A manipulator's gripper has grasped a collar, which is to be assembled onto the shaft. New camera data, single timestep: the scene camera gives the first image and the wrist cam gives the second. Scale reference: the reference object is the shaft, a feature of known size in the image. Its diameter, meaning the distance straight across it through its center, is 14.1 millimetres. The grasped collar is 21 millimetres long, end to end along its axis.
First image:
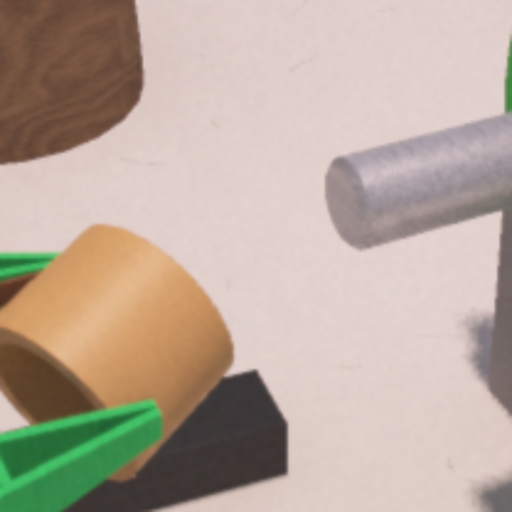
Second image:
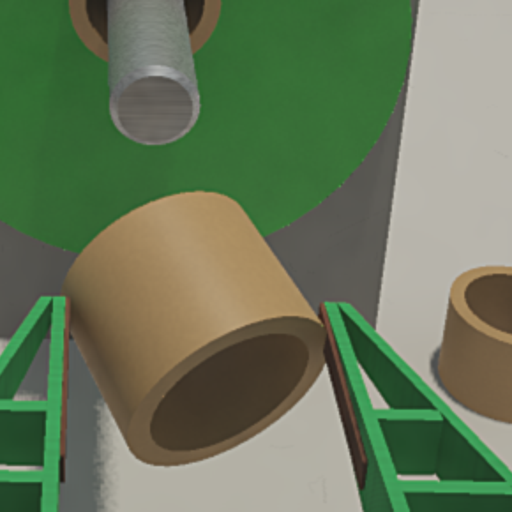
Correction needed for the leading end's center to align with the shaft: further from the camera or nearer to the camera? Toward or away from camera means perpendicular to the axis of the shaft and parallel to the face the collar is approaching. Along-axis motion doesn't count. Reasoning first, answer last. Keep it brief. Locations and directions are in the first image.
The first image: leading end at [157, 300], shaft at [342, 205]
The second image: leading end at [154, 265], shaft at [155, 109]
Let g be the gap along the axis, d the offset away from the first image's camera, and s the offset downward in the first image
s ≈ 5.9 mm
In the first image it looks 28.6 mm out along the axis: 0.92 g + 0.39 d - 0.01 s = 28.6
In the second image it looks -2.1 mm across the axis (right is positive): -0.86 d + 0.51 s = -2.1
Solving: g = 28.6 mm, d = 5.9 mm
Answer: nearer
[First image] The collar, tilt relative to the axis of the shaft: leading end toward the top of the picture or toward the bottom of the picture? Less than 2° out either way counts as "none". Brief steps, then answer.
Leading end at [157, 300]
20 mm back along its center line: [59, 399]
If it were straight, that would be at [18, 339]
The difference has a component of 68.6 px toward the bottom of the picture
At about 7.46 px/mm, that's 68.6 / 7.46 = 9.2 mm
Its rear end leans asin(9.2 / 20) = 27° that way, so its leading end points toward the top of the picture
Answer: up
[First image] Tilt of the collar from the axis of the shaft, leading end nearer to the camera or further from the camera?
further
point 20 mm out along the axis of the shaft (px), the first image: [215, 240]
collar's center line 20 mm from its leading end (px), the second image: [227, 387]
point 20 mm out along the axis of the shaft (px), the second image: [161, 179]
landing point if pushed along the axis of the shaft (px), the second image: [146, 155]
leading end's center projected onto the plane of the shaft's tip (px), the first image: [338, 248]
